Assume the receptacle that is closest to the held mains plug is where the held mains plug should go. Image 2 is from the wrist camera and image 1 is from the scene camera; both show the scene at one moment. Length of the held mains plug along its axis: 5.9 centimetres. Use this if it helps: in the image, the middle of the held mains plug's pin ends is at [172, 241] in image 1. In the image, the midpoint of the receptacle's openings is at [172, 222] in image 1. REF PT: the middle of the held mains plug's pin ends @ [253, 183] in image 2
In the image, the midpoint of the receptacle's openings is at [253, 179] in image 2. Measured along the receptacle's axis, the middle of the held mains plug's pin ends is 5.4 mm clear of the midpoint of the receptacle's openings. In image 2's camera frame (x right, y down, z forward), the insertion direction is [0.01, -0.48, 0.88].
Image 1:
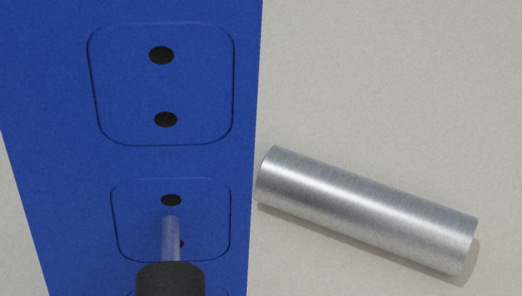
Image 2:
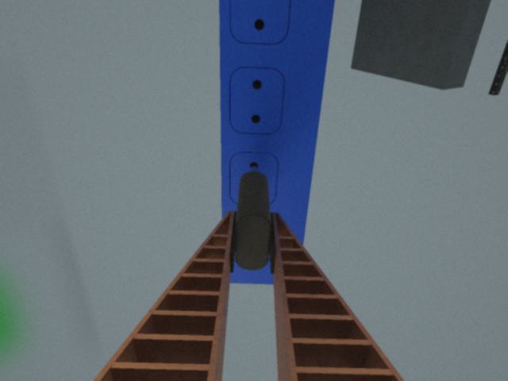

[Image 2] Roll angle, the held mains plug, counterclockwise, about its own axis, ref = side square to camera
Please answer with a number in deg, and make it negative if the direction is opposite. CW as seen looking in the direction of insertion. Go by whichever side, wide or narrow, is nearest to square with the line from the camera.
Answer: -1

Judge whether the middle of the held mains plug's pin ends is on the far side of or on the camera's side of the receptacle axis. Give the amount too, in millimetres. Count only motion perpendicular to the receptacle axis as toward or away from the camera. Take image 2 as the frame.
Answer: camera's side, 0.4 mm

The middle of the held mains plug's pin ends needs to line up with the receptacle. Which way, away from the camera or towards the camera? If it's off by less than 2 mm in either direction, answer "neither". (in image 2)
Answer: neither

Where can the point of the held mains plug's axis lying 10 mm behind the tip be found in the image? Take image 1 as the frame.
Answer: [172, 275]

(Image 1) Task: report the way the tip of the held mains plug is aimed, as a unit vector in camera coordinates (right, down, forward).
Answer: [-0.06, -0.75, 0.65]

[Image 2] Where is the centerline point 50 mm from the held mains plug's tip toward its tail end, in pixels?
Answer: [252, 232]

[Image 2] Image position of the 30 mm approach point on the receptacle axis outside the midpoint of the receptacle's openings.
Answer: [252, 205]

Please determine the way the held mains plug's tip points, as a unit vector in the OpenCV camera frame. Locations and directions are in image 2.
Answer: [0.00, -0.49, 0.87]

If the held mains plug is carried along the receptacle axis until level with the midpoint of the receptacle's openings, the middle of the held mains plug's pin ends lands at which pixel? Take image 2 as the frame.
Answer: [253, 179]

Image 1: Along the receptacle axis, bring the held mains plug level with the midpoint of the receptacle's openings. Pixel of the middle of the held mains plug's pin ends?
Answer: [172, 223]
